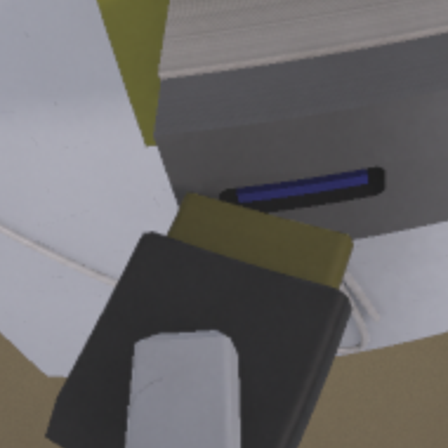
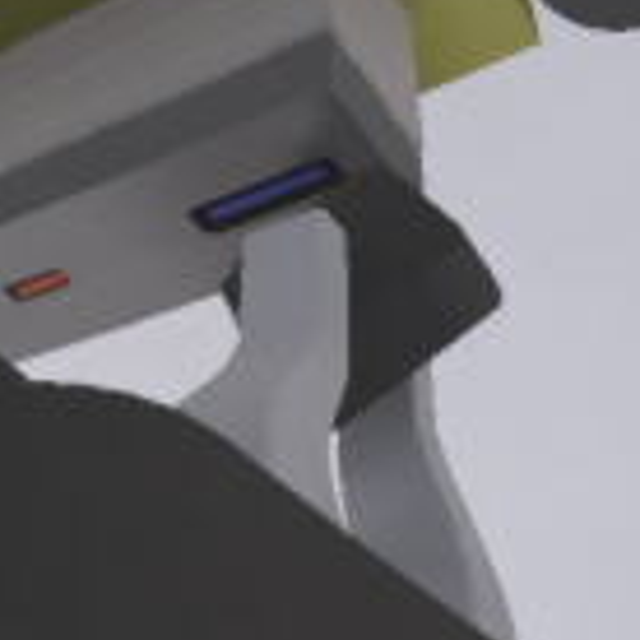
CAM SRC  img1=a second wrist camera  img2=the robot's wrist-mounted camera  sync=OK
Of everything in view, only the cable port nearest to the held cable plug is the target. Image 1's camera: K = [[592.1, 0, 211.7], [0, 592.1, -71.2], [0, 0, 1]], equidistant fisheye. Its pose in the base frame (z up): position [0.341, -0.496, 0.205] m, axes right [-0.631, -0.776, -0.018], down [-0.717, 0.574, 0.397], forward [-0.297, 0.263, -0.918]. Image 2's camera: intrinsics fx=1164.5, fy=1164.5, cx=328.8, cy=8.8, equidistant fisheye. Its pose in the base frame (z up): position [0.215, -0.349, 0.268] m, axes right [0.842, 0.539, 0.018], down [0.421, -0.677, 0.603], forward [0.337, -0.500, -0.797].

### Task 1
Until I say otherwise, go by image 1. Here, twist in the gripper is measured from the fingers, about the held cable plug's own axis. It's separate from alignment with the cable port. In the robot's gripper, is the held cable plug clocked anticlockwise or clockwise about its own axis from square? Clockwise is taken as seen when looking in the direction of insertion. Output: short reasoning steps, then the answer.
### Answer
Across its tip, its midline runs from [190, 197] to [353, 241]
Square in the fingers, that would run from [192, 199] to [353, 239]
So it's rolled about 4° clockwise
So: clockwise

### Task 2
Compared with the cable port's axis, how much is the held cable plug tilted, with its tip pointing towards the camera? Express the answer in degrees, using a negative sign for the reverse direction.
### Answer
20

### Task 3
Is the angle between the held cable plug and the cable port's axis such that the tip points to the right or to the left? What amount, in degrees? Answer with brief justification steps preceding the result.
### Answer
Tip at [268, 220]
10 mm back along its center line: [241, 282]
If it were straight, that would be at [271, 277]
The difference has a component of 31.9 px to the left
At about 7.54 px/mm, that's 31.9 / 7.54 = 4.2 mm
Its tail end leans asin(4.2 / 10) = 25° that way, so its tip points to the right
So: right, 25°

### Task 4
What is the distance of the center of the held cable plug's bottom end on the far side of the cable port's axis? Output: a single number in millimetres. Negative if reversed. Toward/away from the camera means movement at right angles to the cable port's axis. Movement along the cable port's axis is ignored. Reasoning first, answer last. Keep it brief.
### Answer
Image 1: tip at [268, 220], cable port at [303, 193]
Image 2: tip at [308, 232], cable port at [266, 197]
Let g be the gap along the axis, d the offset away from image 1's camera, and s the offset to the right in image 1
s ≈ -5.6 mm
In image 1 it looks 3.1 mm out along the axis: 0.76 g + 0.65 d + 0.03 s = 3.1
In image 2 it looks 4.9 mm out along the axis: 0.72 g - 0.6 d + 0.34 s = 4.9
Solving: g = 6.9 mm, d = -3.0 mm
So: -3.0

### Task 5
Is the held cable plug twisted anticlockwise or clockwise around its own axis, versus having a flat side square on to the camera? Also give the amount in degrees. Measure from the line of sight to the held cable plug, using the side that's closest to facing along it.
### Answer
anticlockwise, 18°
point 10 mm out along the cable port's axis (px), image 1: [310, 244]
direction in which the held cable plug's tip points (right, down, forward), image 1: [0.39, -0.68, 0.63]
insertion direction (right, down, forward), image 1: [0.02, -0.40, 0.92]
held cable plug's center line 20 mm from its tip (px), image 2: [343, 278]
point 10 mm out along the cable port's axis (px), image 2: [264, 246]
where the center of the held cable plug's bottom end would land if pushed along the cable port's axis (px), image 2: [307, 198]
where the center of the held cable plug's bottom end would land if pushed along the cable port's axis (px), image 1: [265, 185]
